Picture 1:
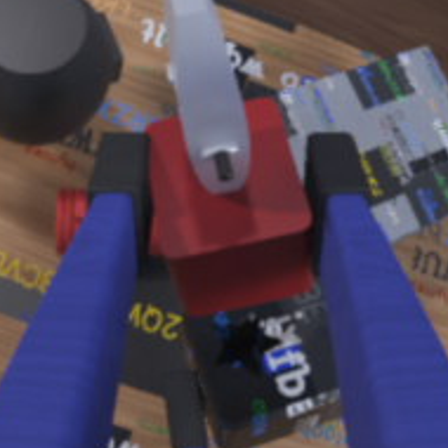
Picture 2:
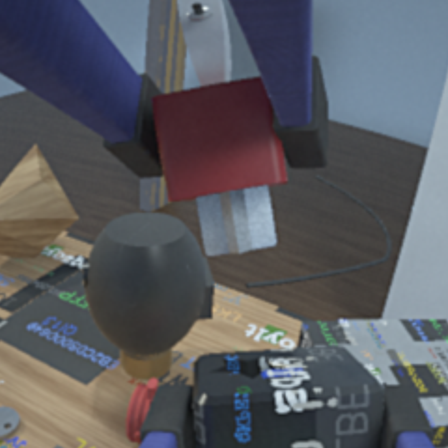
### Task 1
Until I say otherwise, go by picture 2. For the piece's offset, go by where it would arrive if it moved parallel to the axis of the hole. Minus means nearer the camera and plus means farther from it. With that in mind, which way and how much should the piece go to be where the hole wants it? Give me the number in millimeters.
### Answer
-5.2 mm

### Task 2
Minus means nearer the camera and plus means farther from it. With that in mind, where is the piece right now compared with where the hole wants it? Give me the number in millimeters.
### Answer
+5.2 mm

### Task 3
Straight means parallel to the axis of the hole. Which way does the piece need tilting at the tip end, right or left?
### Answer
Left

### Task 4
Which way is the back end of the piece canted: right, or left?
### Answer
It's canted left.

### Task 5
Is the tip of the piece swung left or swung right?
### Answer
It's swung right.
